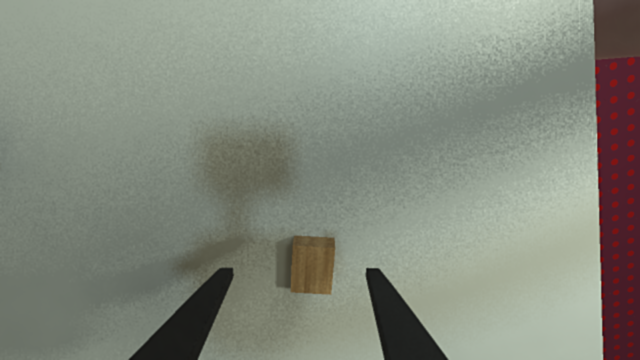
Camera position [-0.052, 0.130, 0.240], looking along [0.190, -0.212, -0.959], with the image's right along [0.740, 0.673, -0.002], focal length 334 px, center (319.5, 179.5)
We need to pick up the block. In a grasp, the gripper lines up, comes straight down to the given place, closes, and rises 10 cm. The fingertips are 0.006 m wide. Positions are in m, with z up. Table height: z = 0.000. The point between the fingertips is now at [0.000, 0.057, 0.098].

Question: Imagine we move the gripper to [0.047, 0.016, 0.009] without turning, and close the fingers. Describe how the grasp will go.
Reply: It's held firmly, and lifts cleanly.

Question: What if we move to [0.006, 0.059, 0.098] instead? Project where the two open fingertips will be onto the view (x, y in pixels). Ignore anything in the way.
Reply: [245, 277] and [376, 278]

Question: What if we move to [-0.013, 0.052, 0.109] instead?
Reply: [197, 276] and [340, 276]

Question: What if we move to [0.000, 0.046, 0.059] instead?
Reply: [237, 248] and [343, 249]

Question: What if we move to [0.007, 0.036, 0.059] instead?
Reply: [238, 266] and [342, 266]

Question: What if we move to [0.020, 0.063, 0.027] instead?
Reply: [286, 227] and [378, 227]

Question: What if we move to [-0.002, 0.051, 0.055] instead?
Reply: [243, 238] and [348, 238]

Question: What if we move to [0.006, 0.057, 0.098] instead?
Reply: [242, 279] and [374, 279]

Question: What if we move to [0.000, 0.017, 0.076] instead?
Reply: [199, 297] and [311, 297]
